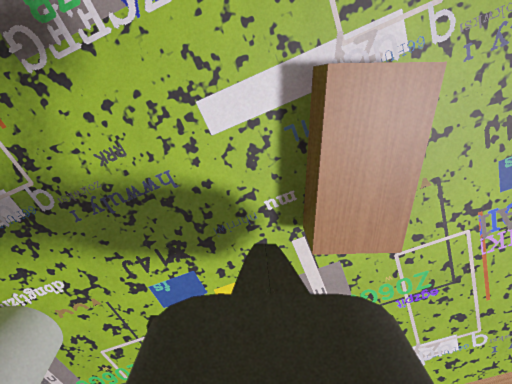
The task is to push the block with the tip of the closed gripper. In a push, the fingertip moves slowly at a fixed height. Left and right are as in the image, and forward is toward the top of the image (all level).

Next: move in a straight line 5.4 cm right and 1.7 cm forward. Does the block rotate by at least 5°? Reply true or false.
true
